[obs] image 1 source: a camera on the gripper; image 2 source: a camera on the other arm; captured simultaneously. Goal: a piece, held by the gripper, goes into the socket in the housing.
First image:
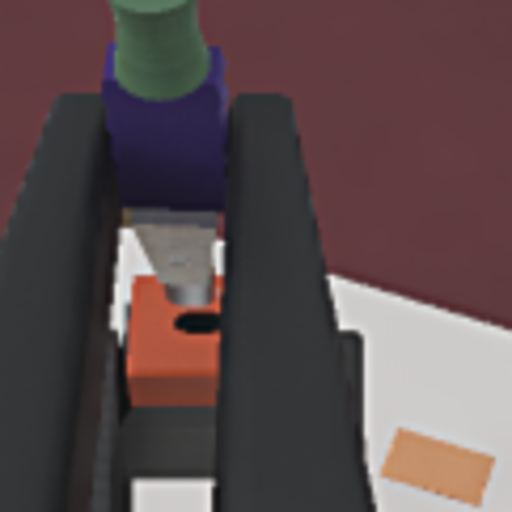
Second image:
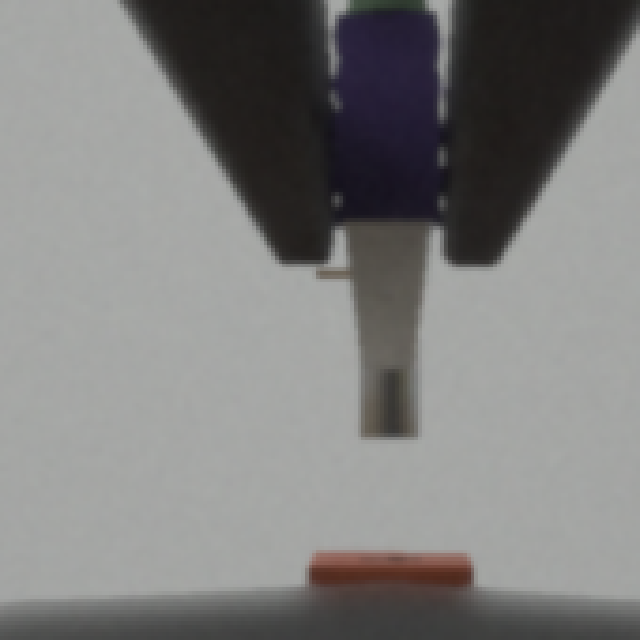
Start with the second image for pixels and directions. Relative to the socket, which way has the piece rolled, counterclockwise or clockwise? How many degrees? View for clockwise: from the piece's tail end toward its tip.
Clockwise, 4°
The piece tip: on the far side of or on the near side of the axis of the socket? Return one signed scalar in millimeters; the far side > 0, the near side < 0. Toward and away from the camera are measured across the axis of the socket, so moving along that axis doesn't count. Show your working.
The second image: tip at (389, 439), socket at (391, 558)
The first image: tip at (190, 297), socket at (200, 322)
Let g be the gap along the axis, d the offset away from the second image's camera, and s the offset to the right in the second image
s ≈ -0.3 mm
In the second image it looks 10.2 mm out along the axis: 0.99 g + 0.1 d = 10.2
In the first image it looks 2.4 mm out along the axis: 0.47 g + 0.88 d - 0.11 s = 2.4
Solving: g = 10.6 mm, d = -3.0 mm
=> -3.0
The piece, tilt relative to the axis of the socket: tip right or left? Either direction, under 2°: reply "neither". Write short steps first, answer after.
Tip at (389, 439)
30 mm back along its center line: (388, 90)
If it were straight, that would be at (391, 90)
The difference has a component of 3.0 px left
At about 11.53 px/mm, that's 3.0 / 11.53 = 0.3 mm
Its tail end leans asin(0.3 / 30) = 1° that way, so its tip points right
=> neither
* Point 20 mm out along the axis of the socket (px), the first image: (189, 217)
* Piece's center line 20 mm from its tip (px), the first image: (176, 180)
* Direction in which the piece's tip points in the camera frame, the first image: [0.01, 0.59, 0.81]
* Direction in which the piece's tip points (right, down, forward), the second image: [-0.01, 0.99, -0.15]
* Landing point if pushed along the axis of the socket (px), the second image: (387, 561)
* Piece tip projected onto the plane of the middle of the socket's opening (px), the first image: (196, 349)
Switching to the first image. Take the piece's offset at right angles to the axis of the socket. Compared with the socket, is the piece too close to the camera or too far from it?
Too close
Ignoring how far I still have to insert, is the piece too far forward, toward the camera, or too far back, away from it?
It's too far forward.
